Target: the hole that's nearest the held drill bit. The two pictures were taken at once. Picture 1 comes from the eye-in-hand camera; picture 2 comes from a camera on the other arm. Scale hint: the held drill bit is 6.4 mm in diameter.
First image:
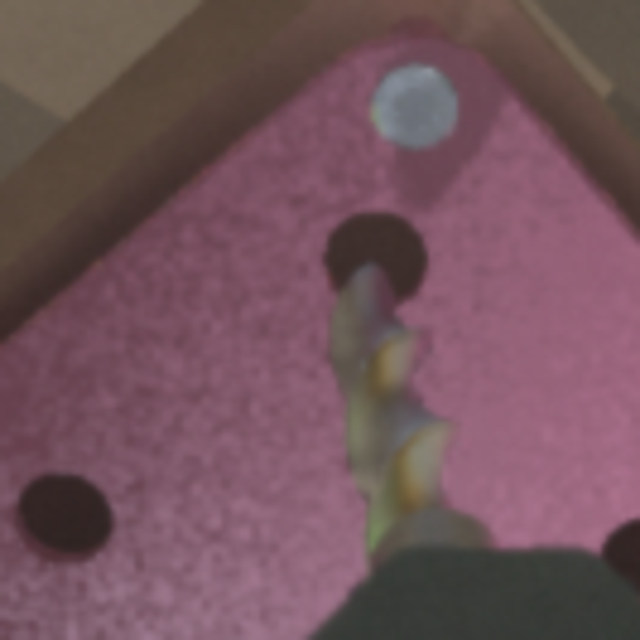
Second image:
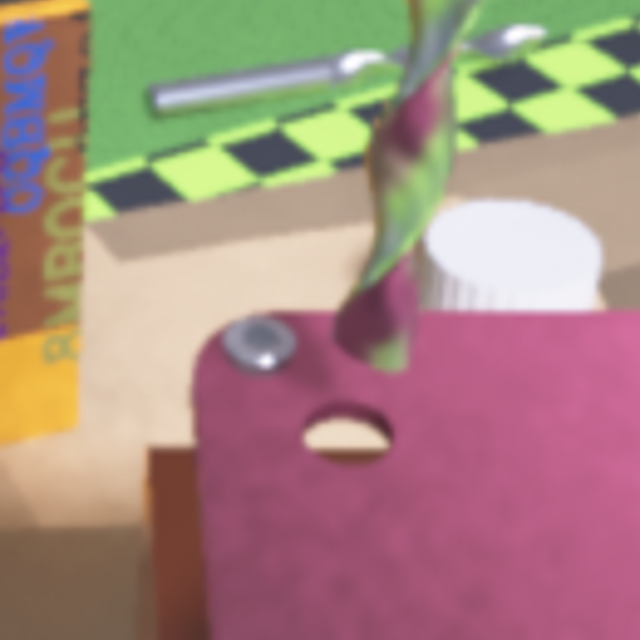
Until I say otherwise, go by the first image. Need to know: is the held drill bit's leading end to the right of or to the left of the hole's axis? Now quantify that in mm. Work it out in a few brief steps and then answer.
Leading end at (373, 311), hole at (375, 261)
Gap along the axis ≈ 9.1 mm
Pushed straight in, it lands at (376, 270)
Its miss has a component of 1.1 px right
Scale that way ≈ 14.92 px/mm
Offset = 1.1 / 14.92 = 0.1 mm
Final answer: 0.1 mm right

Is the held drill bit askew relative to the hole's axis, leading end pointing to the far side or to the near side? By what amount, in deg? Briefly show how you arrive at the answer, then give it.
Leading end at (373, 311)
30 mm back along its center line: (414, 479)
If it were straight, that would be at (361, 489)
The difference has a component of 12.3 px to the near side
At about 18.33 px/mm, that's 12.3 / 18.33 = 0.7 mm
Its tail end leans asin(0.7 / 30) = 1° that way, so its leading end points to the far side
Final answer: 1° to the far side

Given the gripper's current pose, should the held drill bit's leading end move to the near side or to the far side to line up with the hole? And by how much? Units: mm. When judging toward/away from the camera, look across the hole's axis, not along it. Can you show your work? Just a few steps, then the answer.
The first image: leading end at (373, 311), hole at (375, 261)
The second image: leading end at (369, 352), hole at (348, 432)
Let g be the gap along the axis, d the offset away from the first image's camera, and s the offset to the right in the first image
s ≈ 0.1 mm
In the first image it looks 3.2 mm out along the axis: 0.28 g + 0.96 d = 3.2
In the second image it looks 6.2 mm out along the axis: 0.71 g - 0.38 d + 0.59 s = 6.2
Solving: g = 9.0 mm, d = 0.7 mm
Final answer: 0.7 mm to the near side

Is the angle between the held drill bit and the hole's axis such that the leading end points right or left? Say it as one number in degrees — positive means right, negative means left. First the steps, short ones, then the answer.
Leading end at (373, 311)
30 mm back along its center line: (414, 479)
If it were straight, that would be at (361, 489)
The difference has a component of 52.1 px right
At about 19.71 px/mm, that's 52.1 / 19.71 = 2.6 mm
Its tail end leans asin(2.6 / 30) = 5° that way, so its leading end points left
Final answer: -5
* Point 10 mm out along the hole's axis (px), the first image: (372, 305)
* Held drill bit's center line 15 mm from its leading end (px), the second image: (402, 190)
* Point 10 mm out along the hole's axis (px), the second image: (363, 340)
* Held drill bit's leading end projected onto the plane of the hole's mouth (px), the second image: (356, 436)

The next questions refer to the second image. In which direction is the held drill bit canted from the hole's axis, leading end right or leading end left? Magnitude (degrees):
2° left

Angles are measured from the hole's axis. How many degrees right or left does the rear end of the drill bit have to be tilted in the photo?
2° left.
